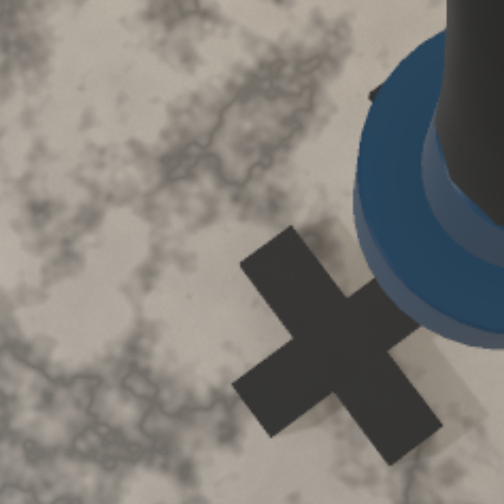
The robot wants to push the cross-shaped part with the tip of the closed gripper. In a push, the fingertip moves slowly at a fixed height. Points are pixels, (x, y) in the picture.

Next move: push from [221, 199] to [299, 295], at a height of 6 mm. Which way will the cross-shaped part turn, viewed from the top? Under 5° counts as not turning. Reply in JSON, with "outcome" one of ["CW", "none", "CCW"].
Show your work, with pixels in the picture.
In the picture, it goes mostly down.
The center of mass is at [340, 345].
The push's line passes through the center of mass.
Pushing down, through the center of mass, slides it with almost no turn.
Answer: {"outcome": "none"}
